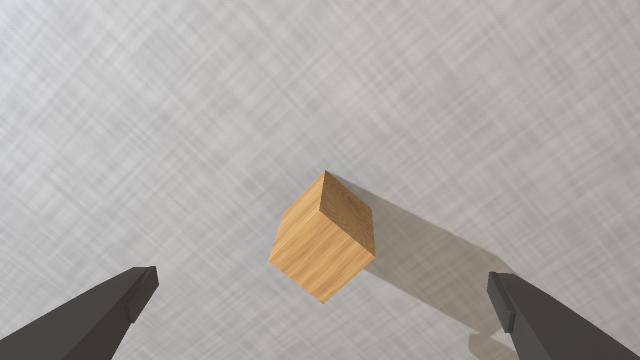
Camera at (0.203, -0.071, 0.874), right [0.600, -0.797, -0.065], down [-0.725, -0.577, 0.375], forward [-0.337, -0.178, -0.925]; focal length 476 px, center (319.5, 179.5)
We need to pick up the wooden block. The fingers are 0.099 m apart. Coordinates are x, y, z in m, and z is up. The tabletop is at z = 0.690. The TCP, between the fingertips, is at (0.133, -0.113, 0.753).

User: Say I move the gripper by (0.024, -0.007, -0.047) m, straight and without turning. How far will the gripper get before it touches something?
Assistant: All the way

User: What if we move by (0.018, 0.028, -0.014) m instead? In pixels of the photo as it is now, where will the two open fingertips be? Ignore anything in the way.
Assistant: (126, 163) and (449, 164)

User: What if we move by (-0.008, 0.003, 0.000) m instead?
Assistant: (137, 288) and (460, 294)

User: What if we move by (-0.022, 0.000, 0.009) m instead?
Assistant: (113, 337) and (442, 346)

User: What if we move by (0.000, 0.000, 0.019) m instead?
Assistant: (131, 314) and (506, 323)
